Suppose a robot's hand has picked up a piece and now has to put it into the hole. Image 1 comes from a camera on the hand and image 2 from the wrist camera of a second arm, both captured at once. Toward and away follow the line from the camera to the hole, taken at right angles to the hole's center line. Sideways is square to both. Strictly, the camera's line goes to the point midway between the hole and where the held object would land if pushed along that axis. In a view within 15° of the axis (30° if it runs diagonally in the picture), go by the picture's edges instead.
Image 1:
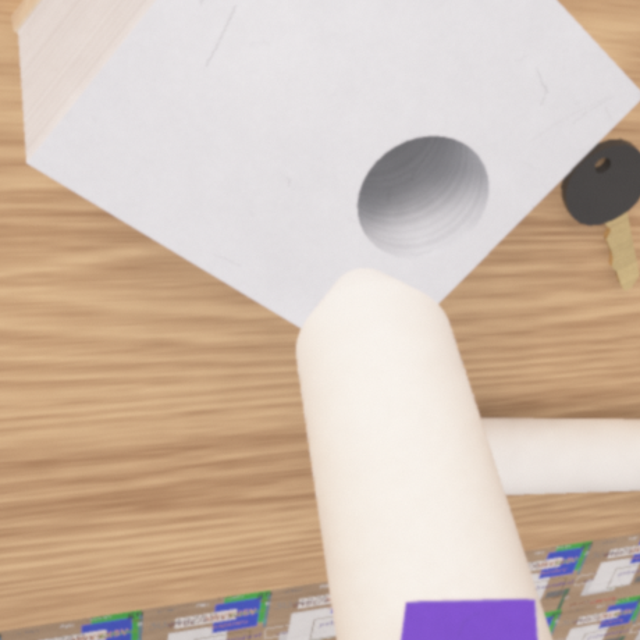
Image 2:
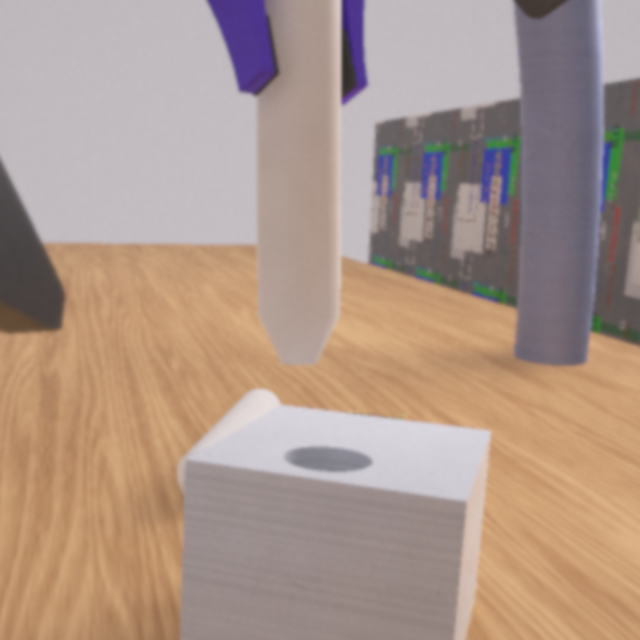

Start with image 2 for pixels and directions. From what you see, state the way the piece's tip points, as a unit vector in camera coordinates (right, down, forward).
[0.00, 1.00, 0.06]
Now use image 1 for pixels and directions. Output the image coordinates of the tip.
x=362, y=294
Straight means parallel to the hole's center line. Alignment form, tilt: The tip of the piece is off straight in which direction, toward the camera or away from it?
The tip is off straight by 3° away from the camera.
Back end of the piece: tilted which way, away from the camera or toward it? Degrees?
Toward the camera, 3°
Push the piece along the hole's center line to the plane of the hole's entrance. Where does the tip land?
x=329, y=220
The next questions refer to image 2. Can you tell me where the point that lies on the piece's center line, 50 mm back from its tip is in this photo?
x=298, y=162
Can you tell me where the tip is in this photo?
x=298, y=363
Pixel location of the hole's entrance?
x=327, y=458
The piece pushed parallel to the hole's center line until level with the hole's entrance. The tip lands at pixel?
x=294, y=442
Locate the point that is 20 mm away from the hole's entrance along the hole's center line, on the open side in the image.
x=332, y=376
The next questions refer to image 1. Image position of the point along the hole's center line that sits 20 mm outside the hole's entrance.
x=464, y=268
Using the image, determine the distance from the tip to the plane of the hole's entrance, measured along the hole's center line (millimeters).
21 mm
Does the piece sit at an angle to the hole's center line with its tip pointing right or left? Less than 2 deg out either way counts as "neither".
Right
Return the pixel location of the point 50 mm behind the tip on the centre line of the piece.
x=424, y=562
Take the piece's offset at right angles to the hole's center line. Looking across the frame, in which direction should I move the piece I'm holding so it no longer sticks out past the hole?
To the right.
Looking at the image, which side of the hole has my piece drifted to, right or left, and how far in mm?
Left, 15 mm
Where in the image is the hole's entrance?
x=424, y=199
